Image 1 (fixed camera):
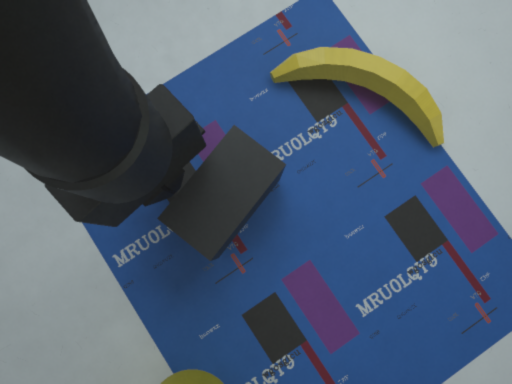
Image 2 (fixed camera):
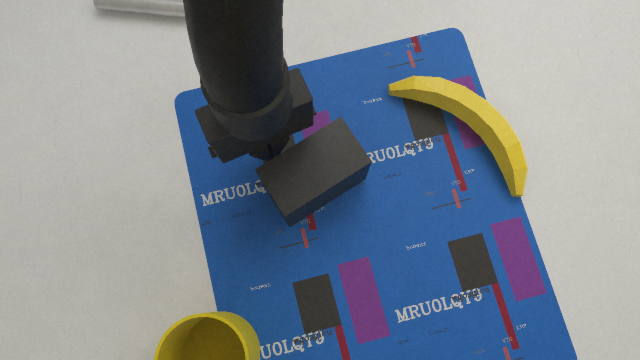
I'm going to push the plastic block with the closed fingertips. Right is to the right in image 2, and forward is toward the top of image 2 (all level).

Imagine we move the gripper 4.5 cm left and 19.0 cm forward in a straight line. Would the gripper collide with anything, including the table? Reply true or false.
false
